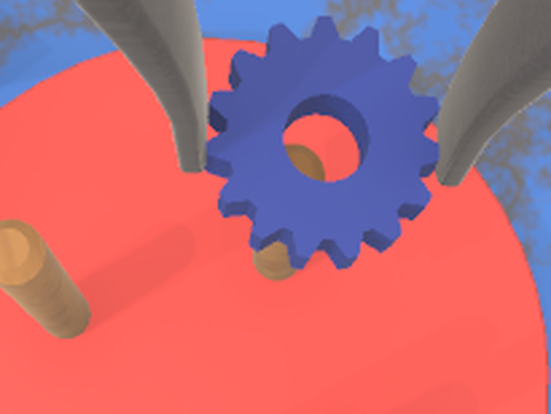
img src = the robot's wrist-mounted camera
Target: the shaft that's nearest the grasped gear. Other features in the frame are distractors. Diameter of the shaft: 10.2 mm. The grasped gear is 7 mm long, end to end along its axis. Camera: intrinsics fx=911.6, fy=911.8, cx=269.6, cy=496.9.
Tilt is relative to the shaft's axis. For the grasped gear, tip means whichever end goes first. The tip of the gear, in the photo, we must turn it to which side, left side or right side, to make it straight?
right

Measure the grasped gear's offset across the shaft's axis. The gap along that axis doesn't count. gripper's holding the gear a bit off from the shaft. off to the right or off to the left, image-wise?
to the right

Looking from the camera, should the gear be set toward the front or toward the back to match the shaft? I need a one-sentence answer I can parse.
It should be set toward the front.
